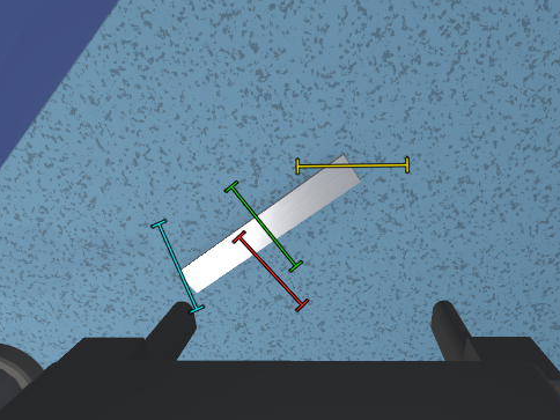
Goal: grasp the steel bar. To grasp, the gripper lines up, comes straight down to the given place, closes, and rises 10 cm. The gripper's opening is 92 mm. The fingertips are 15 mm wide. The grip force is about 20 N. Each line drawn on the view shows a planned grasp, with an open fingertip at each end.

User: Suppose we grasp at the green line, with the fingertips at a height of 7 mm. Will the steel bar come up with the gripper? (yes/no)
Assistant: yes
